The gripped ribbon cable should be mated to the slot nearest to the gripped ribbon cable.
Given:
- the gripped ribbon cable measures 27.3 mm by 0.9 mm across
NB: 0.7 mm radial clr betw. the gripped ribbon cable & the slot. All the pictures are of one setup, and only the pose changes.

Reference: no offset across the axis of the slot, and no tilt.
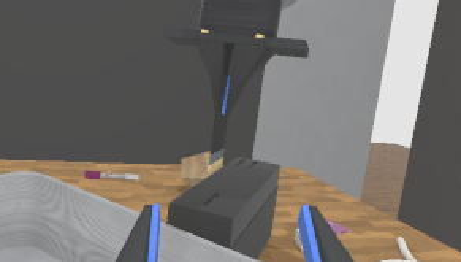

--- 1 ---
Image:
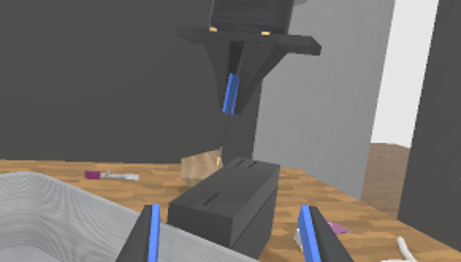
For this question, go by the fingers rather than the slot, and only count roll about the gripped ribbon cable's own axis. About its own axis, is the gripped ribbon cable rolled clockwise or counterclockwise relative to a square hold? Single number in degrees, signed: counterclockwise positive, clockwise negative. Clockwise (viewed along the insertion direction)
+26

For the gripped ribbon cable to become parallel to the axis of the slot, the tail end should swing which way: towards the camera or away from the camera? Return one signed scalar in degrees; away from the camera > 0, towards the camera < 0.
-19

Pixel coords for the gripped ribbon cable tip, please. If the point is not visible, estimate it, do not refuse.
(217, 166)

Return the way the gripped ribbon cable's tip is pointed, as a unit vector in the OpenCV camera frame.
[-0.24, 0.96, -0.17]

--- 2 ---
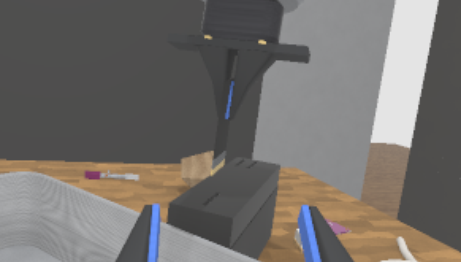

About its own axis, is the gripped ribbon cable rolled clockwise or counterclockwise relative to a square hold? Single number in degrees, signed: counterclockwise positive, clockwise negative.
0

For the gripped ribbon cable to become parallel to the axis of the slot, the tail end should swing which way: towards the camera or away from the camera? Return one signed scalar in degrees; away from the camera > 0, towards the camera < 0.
+4

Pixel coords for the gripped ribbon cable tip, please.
(217, 169)

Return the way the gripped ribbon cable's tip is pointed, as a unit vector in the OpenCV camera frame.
[-0.11, 0.97, 0.22]

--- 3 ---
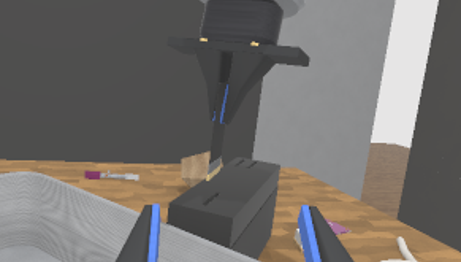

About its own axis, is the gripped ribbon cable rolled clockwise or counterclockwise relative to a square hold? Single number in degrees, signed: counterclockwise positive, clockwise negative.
+14

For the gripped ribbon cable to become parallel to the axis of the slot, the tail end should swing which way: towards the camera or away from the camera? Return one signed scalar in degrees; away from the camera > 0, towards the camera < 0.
0

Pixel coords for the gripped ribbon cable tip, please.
(213, 175)

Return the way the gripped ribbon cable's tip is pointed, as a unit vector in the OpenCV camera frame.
[-0.11, 0.98, 0.16]

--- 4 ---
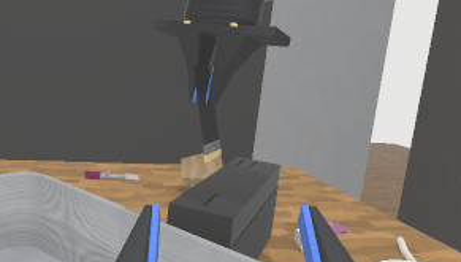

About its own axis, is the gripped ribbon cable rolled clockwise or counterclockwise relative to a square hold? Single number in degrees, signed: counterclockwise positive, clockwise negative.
+15

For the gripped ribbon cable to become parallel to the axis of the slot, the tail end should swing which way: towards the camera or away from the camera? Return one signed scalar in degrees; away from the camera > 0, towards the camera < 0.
-5

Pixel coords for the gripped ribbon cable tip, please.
(213, 158)

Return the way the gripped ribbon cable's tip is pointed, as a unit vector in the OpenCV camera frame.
[0.13, 0.99, 0.05]

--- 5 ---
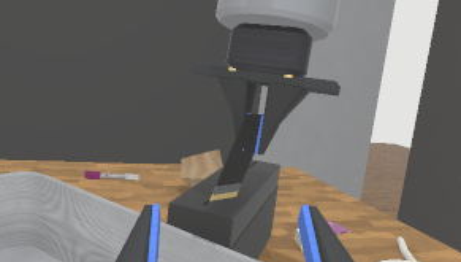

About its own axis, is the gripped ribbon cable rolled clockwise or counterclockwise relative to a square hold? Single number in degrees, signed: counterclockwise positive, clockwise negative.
-16

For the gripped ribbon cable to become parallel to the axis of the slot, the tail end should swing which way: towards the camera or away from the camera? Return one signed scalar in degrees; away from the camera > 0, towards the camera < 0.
+5

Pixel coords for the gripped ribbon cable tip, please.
(223, 198)

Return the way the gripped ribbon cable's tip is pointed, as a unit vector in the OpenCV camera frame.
[-0.34, 0.90, 0.26]

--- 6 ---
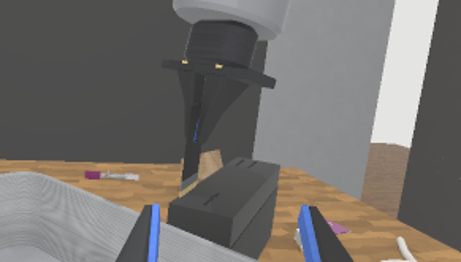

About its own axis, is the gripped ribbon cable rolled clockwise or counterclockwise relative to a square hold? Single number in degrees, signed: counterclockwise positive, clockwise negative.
+31

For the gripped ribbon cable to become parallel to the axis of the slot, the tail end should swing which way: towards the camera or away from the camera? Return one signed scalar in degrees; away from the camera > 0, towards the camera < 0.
+3

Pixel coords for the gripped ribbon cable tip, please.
(188, 191)

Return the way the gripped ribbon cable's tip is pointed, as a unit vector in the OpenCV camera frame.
[-0.12, 0.97, 0.22]

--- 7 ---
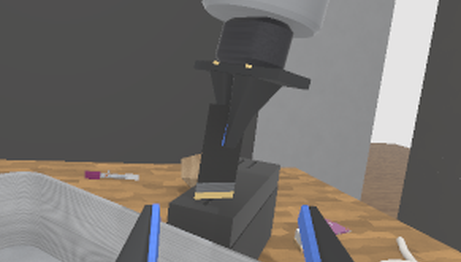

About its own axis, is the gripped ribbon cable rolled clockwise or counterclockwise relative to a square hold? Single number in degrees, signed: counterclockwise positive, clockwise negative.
0

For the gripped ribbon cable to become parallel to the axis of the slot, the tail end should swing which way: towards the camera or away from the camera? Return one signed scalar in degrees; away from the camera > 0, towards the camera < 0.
+1

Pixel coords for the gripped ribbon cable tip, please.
(213, 198)

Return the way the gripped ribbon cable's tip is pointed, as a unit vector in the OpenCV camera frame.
[-0.15, 0.97, 0.18]
